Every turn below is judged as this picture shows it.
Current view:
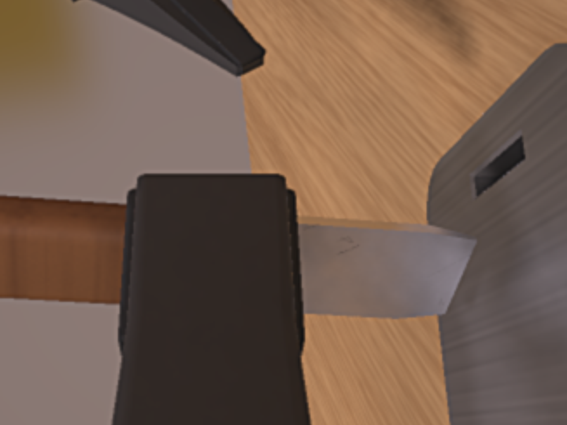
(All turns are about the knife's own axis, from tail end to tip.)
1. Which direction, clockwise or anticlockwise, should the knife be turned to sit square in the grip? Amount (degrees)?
Clockwise, 14°
